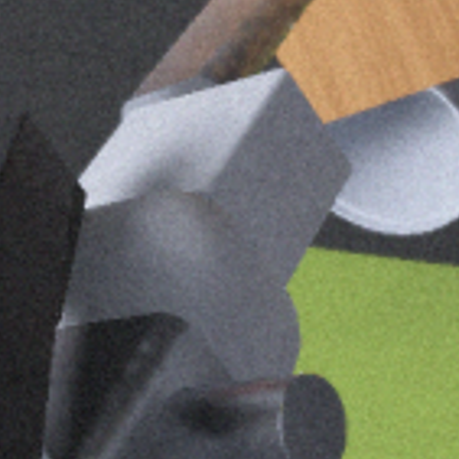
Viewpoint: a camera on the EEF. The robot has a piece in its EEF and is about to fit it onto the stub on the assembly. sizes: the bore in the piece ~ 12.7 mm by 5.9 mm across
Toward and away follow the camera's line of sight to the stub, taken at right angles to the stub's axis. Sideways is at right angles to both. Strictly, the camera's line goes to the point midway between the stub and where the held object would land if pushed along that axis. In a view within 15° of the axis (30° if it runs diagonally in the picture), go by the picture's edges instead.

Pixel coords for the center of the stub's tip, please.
[175, 111]
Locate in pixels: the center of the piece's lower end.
[239, 139]
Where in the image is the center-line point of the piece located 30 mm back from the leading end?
[65, 398]
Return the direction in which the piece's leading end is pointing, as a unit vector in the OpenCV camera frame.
[0.40, -0.52, 0.76]
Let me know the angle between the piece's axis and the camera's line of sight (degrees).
48°
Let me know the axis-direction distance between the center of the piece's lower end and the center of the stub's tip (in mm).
3 mm
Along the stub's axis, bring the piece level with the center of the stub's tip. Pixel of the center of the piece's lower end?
[251, 122]
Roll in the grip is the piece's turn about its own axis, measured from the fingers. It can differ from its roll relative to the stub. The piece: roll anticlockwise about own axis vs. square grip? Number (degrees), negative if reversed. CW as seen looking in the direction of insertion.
1
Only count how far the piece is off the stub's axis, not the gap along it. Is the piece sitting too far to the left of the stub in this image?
No
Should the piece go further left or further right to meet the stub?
left
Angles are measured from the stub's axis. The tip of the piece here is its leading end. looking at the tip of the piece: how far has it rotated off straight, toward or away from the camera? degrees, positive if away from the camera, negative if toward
-5°
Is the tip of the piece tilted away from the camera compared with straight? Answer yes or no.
no
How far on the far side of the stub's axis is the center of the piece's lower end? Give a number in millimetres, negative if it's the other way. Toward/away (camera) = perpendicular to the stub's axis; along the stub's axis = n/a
-4
